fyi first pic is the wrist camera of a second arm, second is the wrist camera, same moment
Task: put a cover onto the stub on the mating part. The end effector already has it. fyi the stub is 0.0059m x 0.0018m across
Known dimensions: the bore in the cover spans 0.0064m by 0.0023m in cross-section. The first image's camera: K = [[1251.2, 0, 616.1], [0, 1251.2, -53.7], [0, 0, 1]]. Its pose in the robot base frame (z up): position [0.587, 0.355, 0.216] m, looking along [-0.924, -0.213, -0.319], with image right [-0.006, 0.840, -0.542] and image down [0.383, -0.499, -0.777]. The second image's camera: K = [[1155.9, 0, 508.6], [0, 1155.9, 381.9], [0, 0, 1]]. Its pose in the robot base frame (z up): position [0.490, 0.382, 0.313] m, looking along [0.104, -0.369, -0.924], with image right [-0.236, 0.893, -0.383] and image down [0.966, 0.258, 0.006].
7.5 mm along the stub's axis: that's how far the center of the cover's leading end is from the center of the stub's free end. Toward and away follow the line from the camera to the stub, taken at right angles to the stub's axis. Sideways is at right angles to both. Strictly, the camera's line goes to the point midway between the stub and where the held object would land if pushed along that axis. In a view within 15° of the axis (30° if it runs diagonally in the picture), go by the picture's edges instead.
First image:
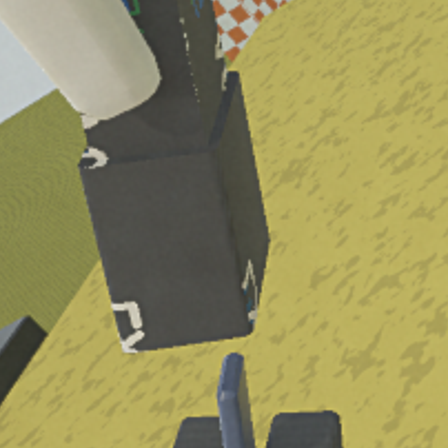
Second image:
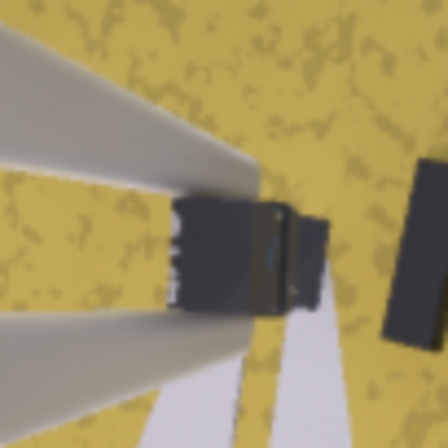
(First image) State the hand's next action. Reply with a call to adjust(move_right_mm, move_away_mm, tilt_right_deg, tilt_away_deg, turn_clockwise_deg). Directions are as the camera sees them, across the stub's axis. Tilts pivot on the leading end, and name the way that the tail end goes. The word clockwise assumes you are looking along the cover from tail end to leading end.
adjust(1.4, -1.8, 3, -3, 0)

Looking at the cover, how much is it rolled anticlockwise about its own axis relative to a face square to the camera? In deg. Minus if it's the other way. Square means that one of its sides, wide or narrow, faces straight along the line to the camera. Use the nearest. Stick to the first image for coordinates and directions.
-15
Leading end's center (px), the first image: (201, 294)
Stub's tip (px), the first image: (229, 371)
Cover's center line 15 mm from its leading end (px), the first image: (169, 143)
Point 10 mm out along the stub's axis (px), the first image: (216, 279)
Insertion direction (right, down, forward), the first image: [-0.01, 0.92, 0.38]
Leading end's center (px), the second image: (258, 258)
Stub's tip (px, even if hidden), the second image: (272, 267)
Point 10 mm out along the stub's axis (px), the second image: (270, 271)
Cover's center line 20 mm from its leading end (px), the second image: (241, 257)
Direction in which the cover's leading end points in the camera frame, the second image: [-0.11, -0.10, 0.99]
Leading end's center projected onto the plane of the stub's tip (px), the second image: (260, 256)
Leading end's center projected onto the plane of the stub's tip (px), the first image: (211, 362)
